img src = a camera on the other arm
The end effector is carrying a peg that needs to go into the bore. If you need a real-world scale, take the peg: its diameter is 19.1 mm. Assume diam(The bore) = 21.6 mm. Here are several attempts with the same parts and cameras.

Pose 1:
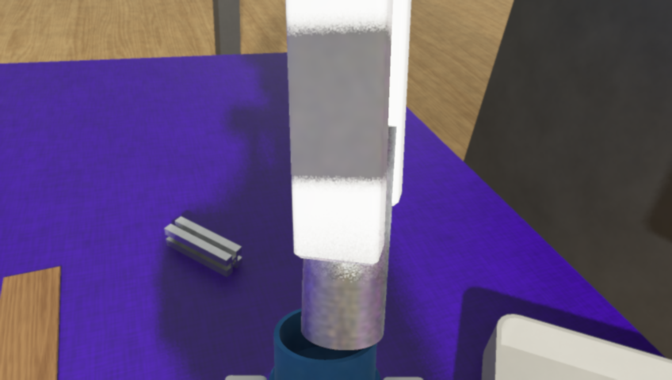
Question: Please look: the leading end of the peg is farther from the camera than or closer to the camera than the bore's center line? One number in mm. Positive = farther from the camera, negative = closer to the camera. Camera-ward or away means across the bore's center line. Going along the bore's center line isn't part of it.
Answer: -0.8
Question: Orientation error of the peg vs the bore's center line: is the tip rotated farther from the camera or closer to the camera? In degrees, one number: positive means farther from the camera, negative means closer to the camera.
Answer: -6
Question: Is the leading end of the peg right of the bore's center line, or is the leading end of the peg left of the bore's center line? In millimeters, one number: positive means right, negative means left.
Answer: 3.9
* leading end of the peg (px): (342, 329)
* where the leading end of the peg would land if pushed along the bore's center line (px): (342, 333)
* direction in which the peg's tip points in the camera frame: [-0.04, 0.98, 0.17]
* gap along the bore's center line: 1.2 mm

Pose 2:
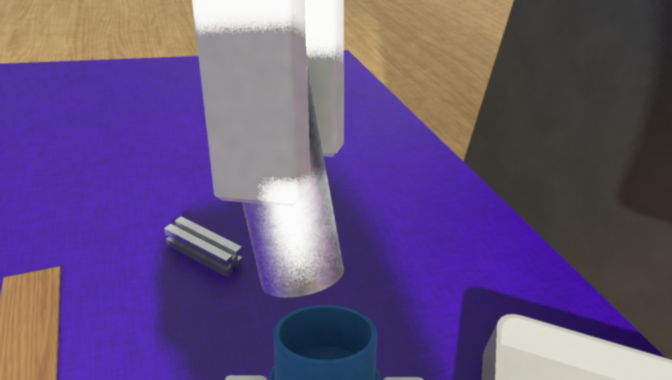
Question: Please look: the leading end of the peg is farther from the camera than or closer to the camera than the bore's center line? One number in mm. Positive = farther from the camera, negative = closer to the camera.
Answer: 1.8
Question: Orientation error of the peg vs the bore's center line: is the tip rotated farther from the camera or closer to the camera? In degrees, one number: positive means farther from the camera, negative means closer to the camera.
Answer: -1
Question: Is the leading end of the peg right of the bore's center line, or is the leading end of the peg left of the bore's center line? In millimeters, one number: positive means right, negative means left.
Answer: -5.3
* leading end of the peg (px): (302, 276)
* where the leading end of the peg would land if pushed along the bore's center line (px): (302, 327)
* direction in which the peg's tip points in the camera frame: [0.17, 0.95, 0.26]
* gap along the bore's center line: 13.2 mm

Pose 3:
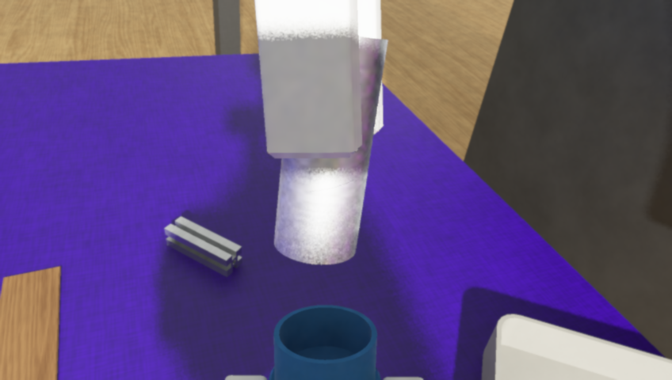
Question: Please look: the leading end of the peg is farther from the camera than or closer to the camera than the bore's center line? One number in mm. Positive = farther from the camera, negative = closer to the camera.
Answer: 5.4
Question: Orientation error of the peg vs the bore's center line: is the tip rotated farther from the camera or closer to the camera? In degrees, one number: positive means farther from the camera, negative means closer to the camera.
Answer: 3
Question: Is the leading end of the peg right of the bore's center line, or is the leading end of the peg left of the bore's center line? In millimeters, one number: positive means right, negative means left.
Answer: -2.6
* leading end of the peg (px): (315, 244)
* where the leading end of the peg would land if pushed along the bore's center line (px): (314, 318)
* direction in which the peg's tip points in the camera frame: [-0.12, 0.94, 0.32]
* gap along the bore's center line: 19.5 mm
